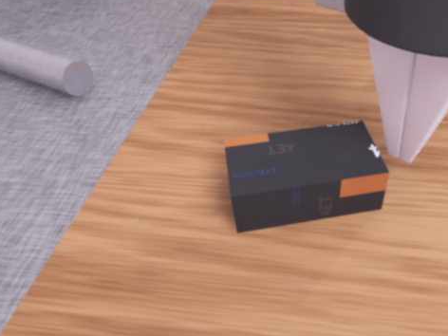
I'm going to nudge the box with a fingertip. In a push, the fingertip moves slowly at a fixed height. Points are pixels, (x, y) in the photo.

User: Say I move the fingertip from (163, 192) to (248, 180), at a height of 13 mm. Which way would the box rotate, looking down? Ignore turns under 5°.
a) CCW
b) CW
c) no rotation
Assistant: c
